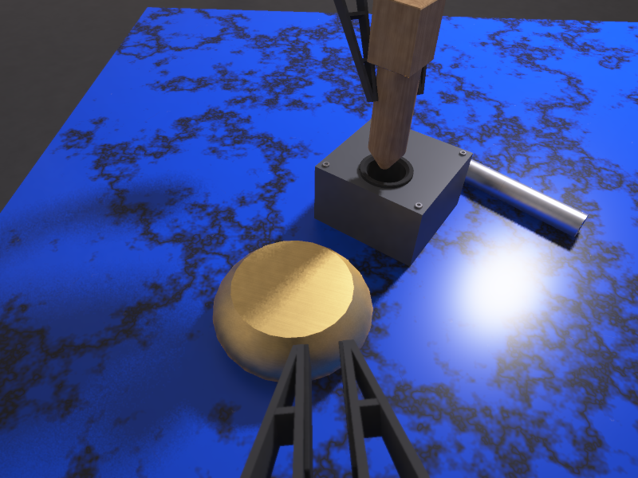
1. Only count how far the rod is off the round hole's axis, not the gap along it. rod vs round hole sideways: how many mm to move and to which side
1.6 mm, right

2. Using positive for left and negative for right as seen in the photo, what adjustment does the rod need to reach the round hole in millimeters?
-1.6 mm

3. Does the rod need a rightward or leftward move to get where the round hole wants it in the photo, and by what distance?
Rightward, 1.6 mm

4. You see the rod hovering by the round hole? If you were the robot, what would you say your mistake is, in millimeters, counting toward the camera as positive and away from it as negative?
+3.5 mm

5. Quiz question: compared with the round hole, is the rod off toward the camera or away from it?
Toward it
